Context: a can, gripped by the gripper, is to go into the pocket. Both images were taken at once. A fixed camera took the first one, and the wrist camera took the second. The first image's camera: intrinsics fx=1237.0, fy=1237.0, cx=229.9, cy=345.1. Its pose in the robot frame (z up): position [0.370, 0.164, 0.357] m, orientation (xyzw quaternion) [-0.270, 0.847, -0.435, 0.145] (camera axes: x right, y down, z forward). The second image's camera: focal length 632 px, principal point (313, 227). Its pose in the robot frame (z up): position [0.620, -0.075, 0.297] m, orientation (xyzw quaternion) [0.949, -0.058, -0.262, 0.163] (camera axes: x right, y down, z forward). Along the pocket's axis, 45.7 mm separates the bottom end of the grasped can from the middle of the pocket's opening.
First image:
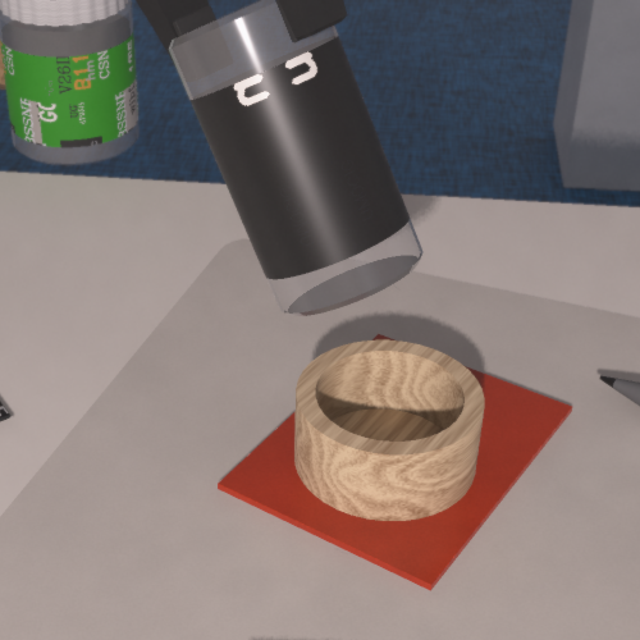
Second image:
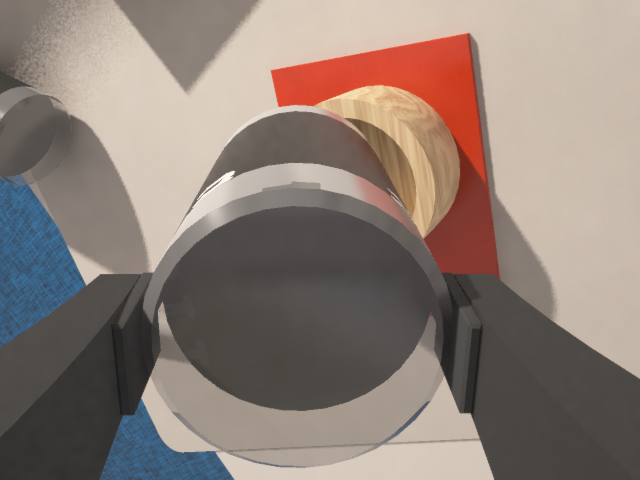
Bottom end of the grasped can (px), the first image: (352, 285)
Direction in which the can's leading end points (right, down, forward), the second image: [-0.02, -0.32, 0.95]
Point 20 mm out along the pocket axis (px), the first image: (393, 344)
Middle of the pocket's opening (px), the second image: (350, 187)
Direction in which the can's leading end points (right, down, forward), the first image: [0.39, 0.89, 0.23]
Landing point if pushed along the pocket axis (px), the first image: (346, 404)
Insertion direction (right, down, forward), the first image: [0.01, 0.81, 0.58]
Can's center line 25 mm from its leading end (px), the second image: (298, 216)
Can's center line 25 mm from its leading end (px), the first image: (321, 209)
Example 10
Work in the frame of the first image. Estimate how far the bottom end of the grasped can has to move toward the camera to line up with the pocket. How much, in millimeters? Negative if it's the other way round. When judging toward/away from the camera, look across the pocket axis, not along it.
-7.0
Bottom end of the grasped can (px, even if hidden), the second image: (298, 188)
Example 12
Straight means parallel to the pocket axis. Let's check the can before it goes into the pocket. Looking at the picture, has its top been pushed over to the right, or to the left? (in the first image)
Left
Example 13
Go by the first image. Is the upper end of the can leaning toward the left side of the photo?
Yes
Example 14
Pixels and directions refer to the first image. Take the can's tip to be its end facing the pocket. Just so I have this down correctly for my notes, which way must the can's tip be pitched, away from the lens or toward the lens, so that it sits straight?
Away
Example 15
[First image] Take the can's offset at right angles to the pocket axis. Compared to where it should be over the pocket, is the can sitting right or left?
left
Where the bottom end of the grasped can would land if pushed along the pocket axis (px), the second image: (366, 149)
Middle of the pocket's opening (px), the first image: (389, 393)
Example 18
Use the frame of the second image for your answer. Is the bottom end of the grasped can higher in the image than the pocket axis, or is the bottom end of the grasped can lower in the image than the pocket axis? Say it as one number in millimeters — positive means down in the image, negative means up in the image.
-14.3
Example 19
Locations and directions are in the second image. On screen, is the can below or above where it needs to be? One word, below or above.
above
